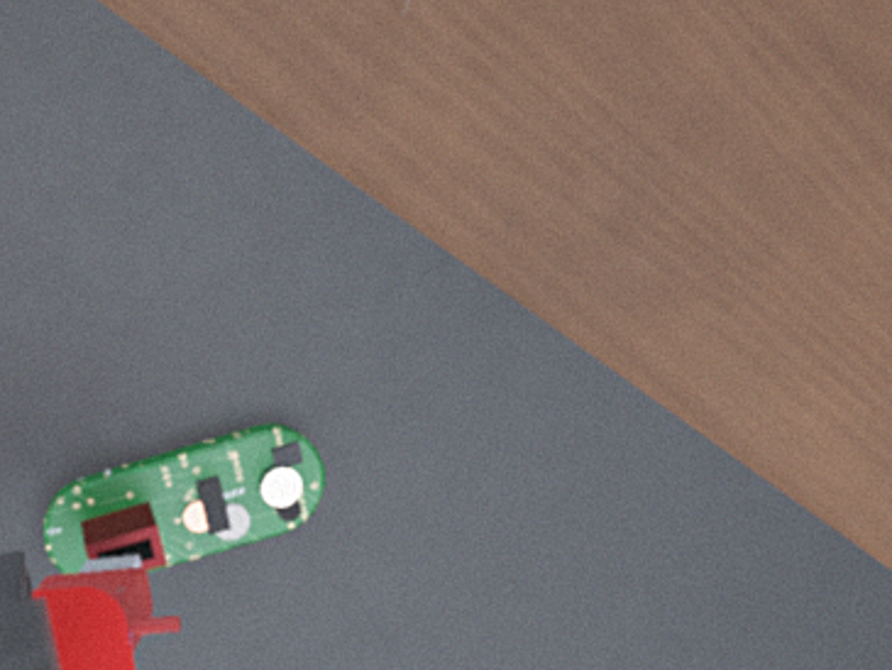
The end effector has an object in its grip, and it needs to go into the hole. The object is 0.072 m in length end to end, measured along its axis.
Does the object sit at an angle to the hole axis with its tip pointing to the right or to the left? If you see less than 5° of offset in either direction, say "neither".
Right
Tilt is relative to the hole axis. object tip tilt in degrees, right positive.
16.0
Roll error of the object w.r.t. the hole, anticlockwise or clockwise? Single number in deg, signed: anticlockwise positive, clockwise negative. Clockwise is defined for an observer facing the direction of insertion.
-5.2
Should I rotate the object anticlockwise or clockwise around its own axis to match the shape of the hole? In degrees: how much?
Anticlockwise, 5.2°
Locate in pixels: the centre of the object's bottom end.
(114, 567)
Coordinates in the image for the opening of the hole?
(126, 555)
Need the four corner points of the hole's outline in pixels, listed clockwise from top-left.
(96, 553), (150, 537), (155, 558), (102, 573)
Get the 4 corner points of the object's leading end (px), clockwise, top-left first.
(88, 560), (138, 555), (141, 573), (92, 578)
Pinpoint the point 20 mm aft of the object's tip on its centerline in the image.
(88, 610)
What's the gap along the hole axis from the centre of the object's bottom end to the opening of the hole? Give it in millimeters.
5.6 mm
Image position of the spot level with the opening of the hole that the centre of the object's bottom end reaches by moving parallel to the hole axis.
(112, 556)
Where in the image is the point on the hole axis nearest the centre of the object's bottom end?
(128, 566)
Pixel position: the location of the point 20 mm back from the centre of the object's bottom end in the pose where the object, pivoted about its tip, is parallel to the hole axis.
(123, 609)
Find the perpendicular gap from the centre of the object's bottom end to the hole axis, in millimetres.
2.5 mm
